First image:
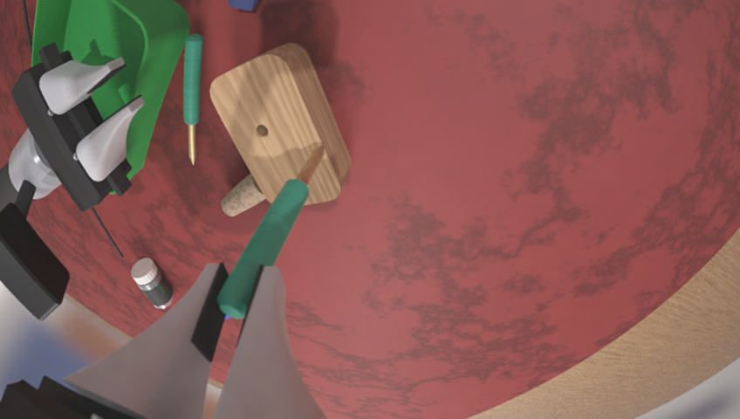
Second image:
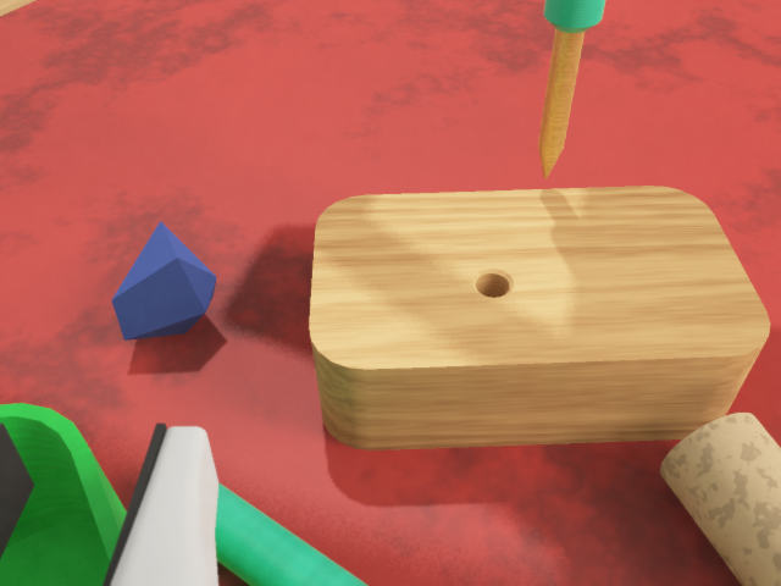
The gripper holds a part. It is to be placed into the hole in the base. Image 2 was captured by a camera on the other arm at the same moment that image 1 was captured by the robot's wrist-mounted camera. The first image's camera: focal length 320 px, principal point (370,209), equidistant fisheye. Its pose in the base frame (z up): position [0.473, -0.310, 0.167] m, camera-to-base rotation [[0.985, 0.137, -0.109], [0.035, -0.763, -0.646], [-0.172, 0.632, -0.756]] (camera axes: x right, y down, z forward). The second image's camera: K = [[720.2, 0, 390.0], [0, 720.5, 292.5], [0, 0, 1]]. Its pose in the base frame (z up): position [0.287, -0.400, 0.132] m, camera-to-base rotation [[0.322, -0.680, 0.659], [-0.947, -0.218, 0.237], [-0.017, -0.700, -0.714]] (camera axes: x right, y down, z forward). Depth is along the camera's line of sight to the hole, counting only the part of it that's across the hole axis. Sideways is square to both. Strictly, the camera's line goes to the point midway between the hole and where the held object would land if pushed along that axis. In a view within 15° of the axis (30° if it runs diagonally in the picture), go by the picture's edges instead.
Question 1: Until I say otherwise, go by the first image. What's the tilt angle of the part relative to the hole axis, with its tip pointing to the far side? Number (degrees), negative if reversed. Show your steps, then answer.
Tip at (323,145)
50 mm back along its center line: (287,206)
If it were straight, that would be at (287,206)
The difference has a component of 0.0 px to the far side
At about 1.8 px/mm, that's 0.0 / 1.8 = 0.0 mm
Its tail end leans asin(0.0 / 50) = 0° that way
Answer: 0
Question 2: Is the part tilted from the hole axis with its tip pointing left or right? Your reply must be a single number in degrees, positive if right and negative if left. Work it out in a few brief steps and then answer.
Tip at (323,145)
50 mm back along its center line: (287,206)
If it were straight, that would be at (287,206)
The difference has a component of 0.0 px right
At about 2.54 px/mm, that's 0.0 / 2.54 = 0.0 mm
Its tail end leans asin(0.0 / 50) = 0° that way
Answer: 0
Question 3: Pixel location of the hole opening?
(261,131)
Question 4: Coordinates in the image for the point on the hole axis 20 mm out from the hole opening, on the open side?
(244,149)
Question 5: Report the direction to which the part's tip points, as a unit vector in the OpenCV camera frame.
[0.17, -0.63, 0.76]
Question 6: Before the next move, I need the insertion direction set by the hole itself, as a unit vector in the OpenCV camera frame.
[0.17, -0.63, 0.76]
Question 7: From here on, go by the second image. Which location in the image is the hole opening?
(492,282)
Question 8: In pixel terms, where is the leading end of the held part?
(545,177)
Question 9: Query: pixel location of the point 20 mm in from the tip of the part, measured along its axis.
(558,101)
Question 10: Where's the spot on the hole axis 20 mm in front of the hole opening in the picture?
(502,206)
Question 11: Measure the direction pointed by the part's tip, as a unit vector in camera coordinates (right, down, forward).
[0.02, 0.70, 0.71]
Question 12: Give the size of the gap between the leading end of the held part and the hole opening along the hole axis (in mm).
2.3
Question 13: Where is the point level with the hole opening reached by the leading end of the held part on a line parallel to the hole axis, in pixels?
(544,185)
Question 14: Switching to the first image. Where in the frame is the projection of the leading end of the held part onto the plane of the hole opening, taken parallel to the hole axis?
(324,143)
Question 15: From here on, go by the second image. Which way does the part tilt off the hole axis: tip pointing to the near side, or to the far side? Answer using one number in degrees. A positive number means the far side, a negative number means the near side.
0
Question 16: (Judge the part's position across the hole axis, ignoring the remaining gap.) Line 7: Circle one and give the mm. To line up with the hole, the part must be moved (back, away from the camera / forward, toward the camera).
Forward, toward the camera, 35.2 mm
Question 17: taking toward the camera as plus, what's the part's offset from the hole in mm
-35.2 mm
